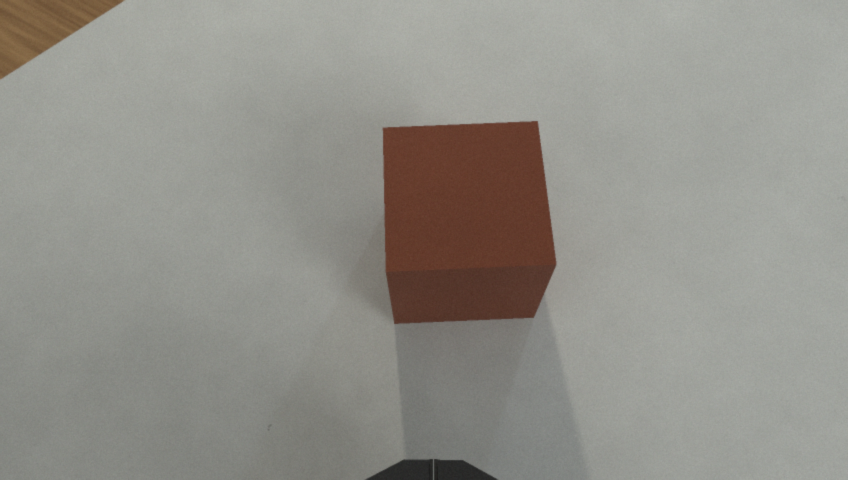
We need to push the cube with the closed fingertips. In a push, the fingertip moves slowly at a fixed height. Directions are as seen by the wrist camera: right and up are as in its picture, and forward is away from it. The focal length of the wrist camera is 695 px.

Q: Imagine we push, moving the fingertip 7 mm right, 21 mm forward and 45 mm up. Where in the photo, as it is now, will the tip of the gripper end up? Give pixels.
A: (458, 274)

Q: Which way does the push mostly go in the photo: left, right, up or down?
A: up

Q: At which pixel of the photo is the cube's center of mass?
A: (462, 227)

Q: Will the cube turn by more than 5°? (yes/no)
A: no

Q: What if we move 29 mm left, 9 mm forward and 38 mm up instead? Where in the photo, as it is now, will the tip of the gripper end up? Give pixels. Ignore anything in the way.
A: (314, 306)
